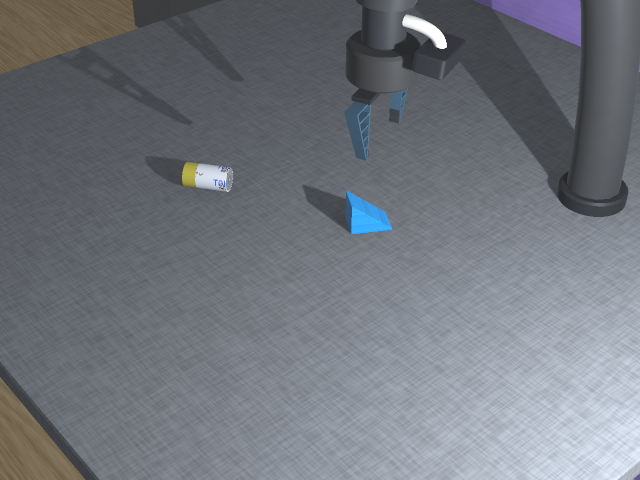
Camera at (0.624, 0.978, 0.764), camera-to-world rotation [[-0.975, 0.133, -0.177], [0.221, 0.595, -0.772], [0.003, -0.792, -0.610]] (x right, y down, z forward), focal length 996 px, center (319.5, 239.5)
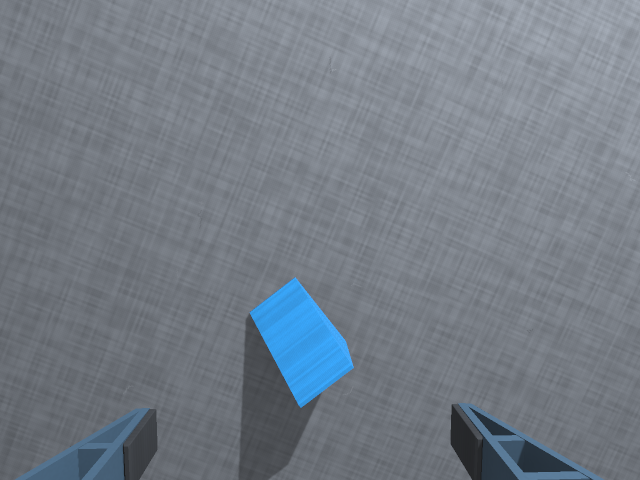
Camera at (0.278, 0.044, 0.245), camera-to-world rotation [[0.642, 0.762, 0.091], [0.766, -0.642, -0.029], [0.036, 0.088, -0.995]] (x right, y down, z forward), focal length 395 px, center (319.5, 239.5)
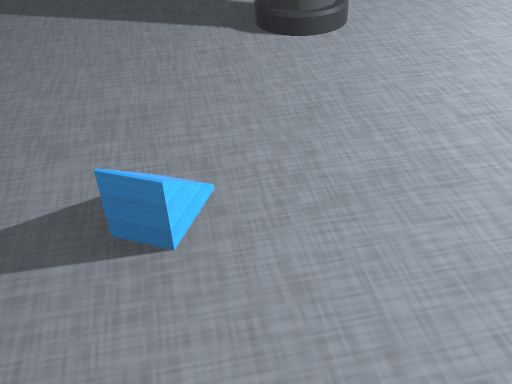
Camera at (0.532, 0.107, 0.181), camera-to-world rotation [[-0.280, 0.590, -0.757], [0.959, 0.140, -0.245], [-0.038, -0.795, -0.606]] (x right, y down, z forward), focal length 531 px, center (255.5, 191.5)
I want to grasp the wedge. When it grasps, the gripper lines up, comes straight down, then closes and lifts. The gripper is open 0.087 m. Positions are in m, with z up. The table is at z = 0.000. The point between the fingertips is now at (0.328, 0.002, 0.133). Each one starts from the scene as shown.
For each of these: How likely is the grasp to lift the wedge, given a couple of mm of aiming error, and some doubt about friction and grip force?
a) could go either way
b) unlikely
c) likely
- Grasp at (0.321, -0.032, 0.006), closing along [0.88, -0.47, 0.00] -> b
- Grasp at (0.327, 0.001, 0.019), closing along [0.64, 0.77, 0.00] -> b
